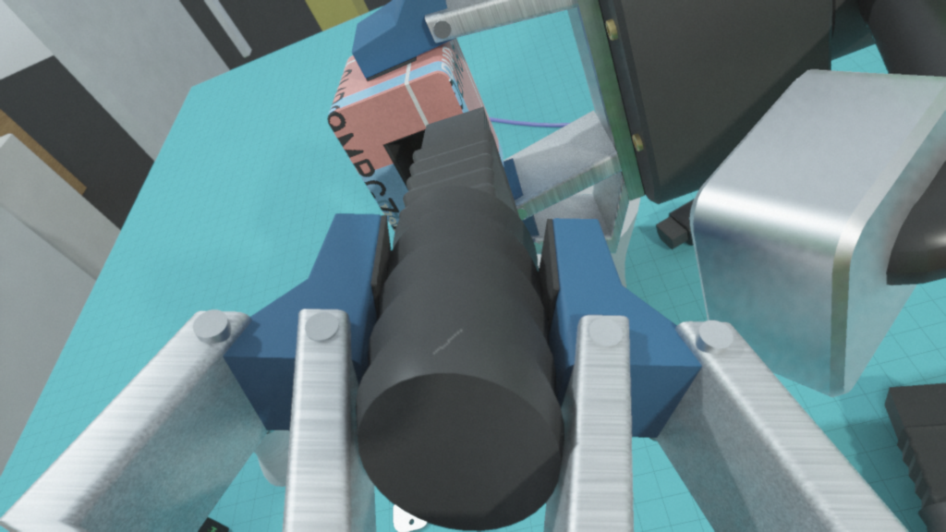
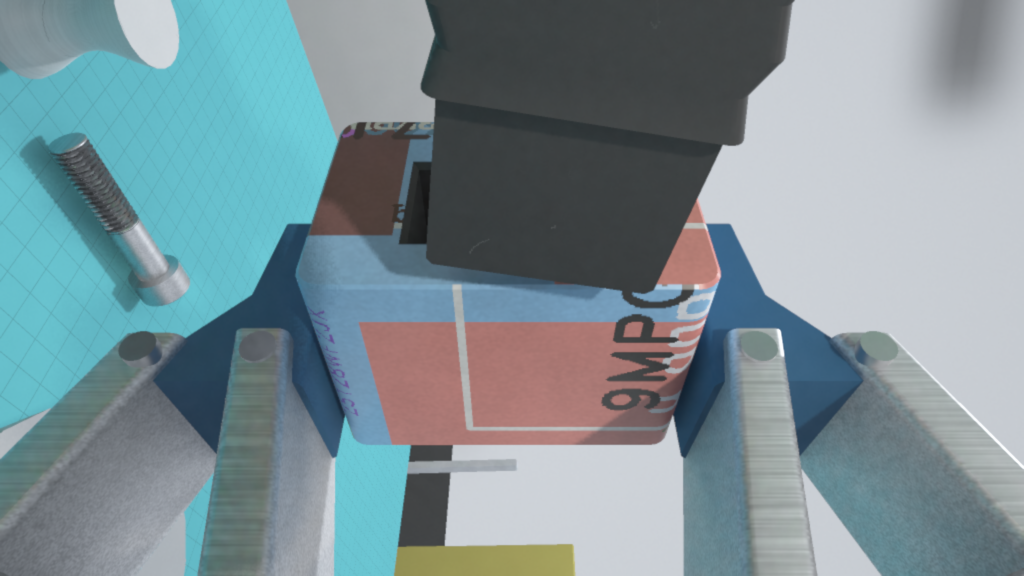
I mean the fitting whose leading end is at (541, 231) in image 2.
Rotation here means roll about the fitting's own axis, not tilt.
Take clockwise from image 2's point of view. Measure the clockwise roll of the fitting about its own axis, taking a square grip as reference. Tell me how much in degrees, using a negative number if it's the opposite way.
-19
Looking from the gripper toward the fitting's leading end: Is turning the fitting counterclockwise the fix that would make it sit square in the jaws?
no
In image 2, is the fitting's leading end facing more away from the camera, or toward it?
away
